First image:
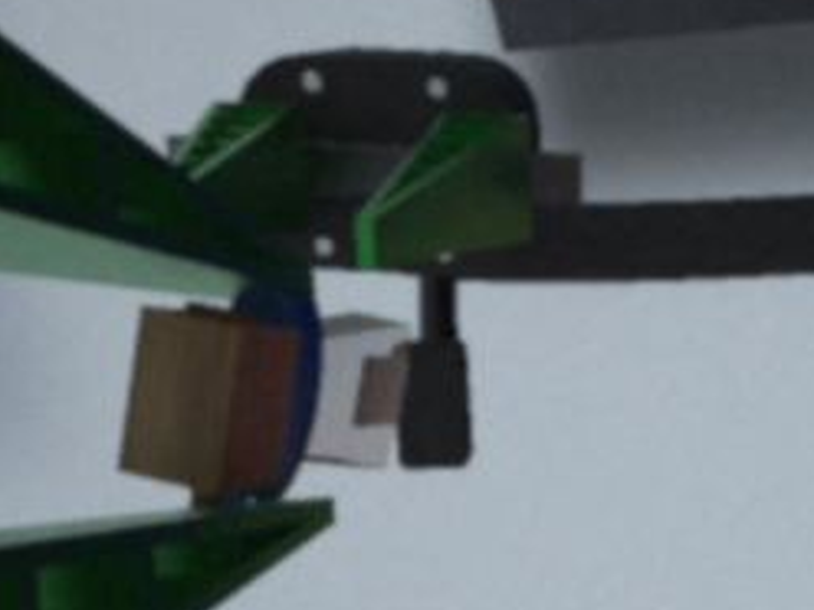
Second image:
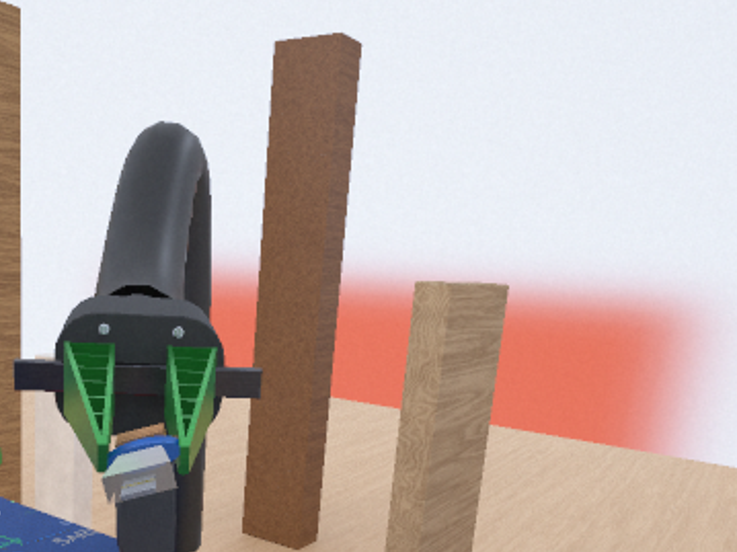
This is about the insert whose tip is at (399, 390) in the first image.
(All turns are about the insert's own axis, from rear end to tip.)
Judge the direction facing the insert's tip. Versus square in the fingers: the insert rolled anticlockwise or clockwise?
Anticlockwise
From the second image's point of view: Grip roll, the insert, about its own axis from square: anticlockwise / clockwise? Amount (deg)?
Anticlockwise, 16.4°
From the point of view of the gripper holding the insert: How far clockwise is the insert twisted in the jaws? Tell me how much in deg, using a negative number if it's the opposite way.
+16.4
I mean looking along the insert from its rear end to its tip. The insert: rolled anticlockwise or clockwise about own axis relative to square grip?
Clockwise
